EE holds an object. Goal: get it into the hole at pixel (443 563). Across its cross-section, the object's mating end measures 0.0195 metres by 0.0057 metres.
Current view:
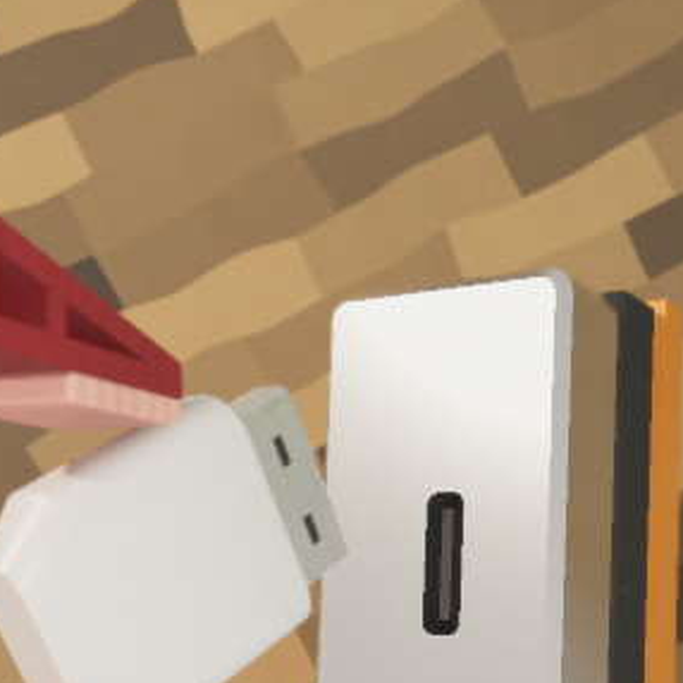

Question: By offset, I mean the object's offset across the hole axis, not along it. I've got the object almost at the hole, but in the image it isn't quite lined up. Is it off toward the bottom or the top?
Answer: top
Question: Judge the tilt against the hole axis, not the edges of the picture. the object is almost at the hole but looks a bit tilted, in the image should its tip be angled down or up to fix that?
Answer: its tip should be angled down.
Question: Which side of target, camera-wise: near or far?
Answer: Near.
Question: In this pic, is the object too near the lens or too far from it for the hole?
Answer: Too near
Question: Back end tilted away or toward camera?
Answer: away
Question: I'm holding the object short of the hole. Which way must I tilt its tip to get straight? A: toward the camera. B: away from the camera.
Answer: B
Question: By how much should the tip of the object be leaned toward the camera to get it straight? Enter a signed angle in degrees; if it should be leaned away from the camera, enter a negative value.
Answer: -3°
